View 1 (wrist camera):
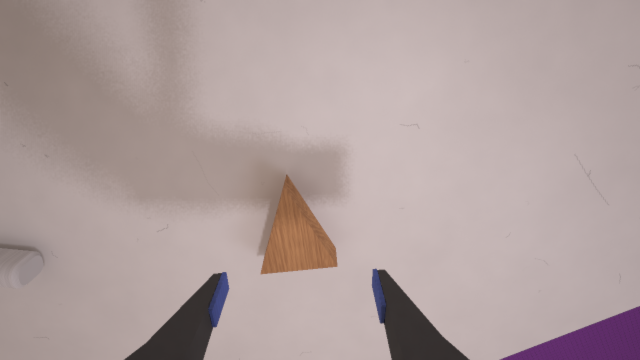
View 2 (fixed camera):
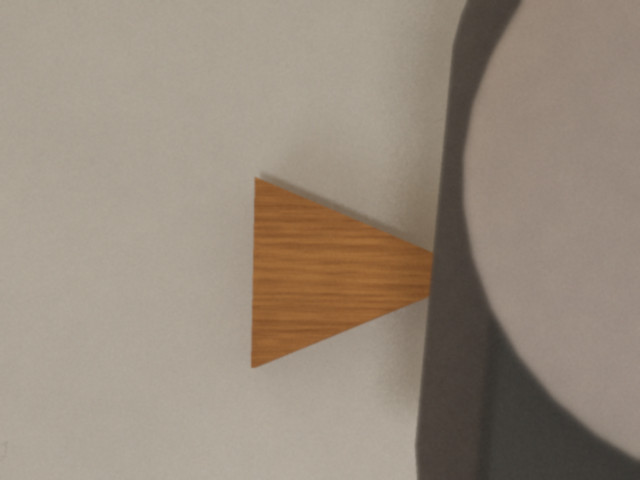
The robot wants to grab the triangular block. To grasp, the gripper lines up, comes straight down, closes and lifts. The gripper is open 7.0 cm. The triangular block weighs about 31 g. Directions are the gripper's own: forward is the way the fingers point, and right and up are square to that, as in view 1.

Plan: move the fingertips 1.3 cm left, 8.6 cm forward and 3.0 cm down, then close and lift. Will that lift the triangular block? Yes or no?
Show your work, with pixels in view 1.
Open fingertips: (244, 231) and (336, 229)
Their height above the table: 1.5 cm
Way in: clear.
The fingers overlap it by 0.9 cm from their tips.
Width at the pads: 3.8 cm
Once gripped, the pads press on it about 25° from head-on.
Weight: about 31 g
Center of mass: (295, 236), 0.7 cm horizontally from the middle of where it's gripped
The pads can hold that.
Answer: Yes

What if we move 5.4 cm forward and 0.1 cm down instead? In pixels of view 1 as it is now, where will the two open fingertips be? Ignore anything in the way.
(248, 222) and (358, 219)

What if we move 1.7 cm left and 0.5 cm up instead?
(192, 272) and (338, 269)

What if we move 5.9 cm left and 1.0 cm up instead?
(100, 265) and (249, 262)

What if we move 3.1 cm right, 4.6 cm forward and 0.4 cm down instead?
(297, 230) and (410, 228)
